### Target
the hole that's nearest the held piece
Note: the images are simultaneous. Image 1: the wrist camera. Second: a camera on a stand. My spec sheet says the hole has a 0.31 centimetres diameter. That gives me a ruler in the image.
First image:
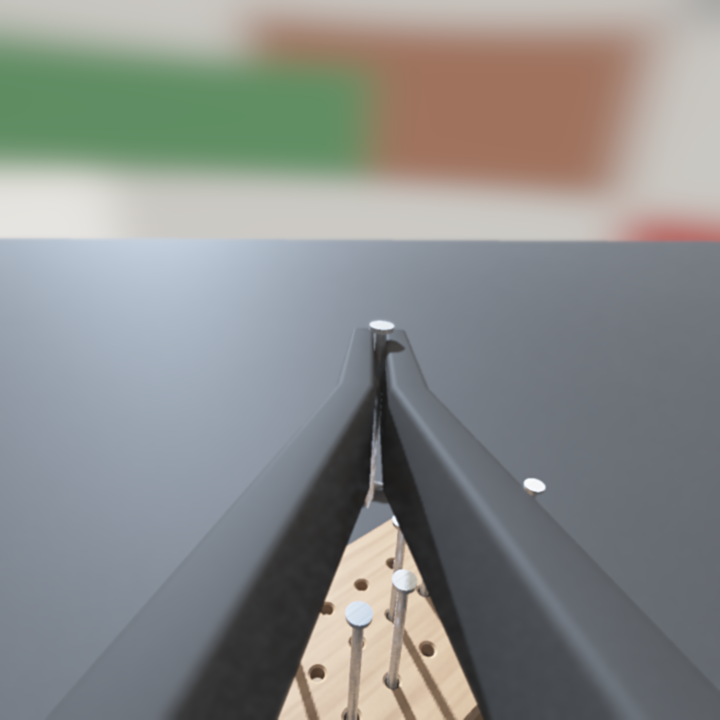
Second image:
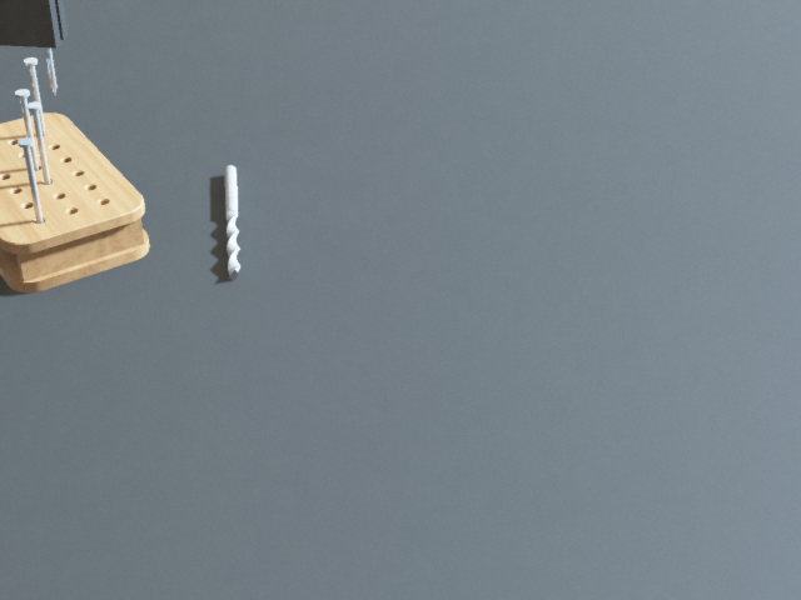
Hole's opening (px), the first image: (361,585)
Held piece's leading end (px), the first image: (367,507)
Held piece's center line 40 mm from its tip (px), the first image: (380,341)
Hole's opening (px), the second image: (66,159)
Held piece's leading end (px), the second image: (55,95)
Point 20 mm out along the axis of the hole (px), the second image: (57,107)
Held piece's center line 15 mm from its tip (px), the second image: (48,53)
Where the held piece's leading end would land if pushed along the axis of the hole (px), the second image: (65,159)
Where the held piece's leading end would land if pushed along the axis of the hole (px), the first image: (361,585)
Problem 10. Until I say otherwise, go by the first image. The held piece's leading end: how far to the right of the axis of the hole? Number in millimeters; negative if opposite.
0
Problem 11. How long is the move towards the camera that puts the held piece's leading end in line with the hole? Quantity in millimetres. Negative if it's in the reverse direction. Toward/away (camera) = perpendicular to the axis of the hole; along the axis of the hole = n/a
0
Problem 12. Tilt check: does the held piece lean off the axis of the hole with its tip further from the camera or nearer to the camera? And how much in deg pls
Nearer, 1 deg
